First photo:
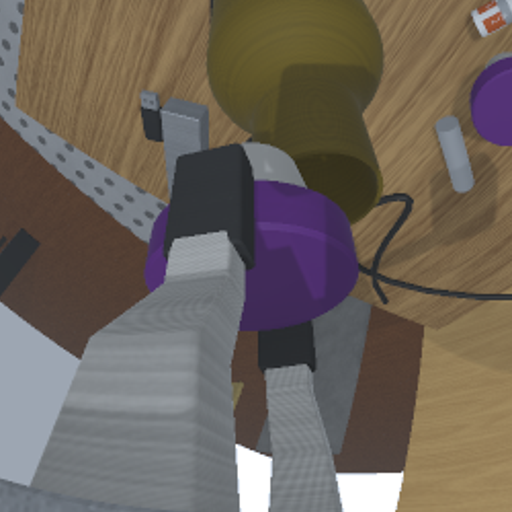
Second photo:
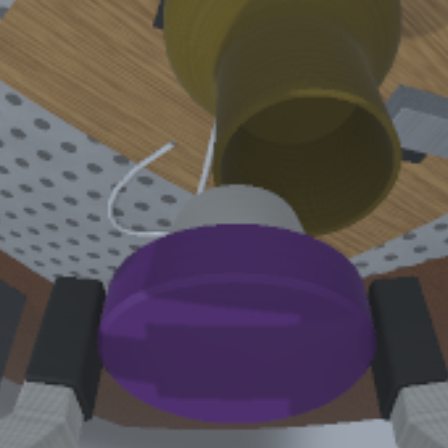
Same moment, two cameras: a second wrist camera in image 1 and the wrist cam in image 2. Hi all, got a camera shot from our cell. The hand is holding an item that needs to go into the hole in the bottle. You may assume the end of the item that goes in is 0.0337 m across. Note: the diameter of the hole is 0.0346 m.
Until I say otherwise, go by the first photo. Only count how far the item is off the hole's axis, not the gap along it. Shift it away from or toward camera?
Away

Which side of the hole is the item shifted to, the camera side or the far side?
The camera side, 11 mm.

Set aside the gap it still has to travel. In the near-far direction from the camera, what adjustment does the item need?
Move it farther from the camera.

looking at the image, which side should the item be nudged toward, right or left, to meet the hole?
right

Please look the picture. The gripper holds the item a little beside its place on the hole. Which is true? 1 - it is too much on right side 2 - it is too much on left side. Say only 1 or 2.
2

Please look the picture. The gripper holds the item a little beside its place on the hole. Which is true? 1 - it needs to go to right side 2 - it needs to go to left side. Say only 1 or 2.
1
